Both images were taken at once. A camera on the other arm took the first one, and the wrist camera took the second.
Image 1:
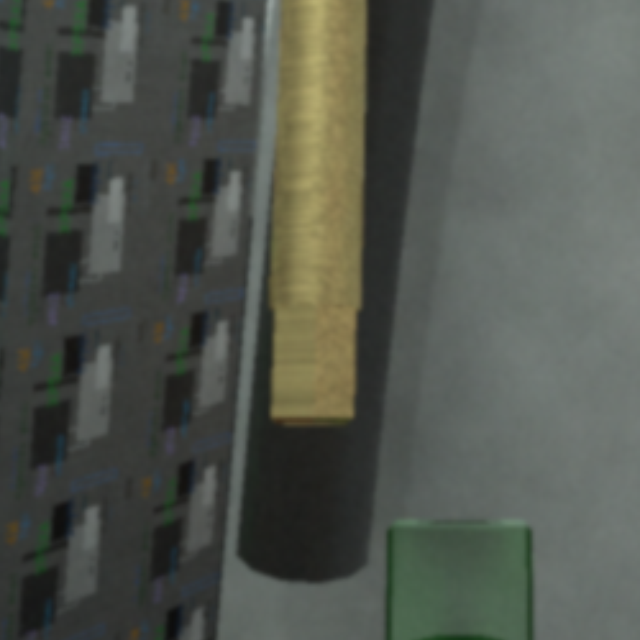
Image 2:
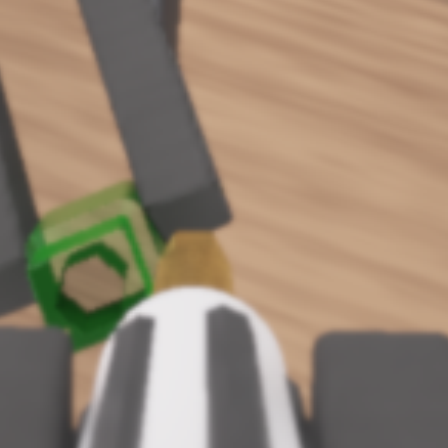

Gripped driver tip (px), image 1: (312, 423)
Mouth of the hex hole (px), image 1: (459, 522)
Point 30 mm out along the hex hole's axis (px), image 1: (459, 182)
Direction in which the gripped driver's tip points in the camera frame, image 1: [0.00, 0.97, -0.23]
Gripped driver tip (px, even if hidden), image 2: (193, 263)
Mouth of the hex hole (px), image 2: (90, 295)
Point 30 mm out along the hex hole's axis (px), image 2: (66, 370)
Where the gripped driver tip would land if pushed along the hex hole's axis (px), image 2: (194, 248)
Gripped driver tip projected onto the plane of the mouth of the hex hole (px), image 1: (309, 522)
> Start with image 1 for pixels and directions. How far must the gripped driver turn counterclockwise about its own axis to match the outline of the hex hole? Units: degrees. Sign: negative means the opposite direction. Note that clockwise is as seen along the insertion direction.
22
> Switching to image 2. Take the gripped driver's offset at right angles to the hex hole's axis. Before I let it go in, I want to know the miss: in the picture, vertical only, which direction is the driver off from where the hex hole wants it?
Up
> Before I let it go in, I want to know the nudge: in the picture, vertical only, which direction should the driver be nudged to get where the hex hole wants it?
Down
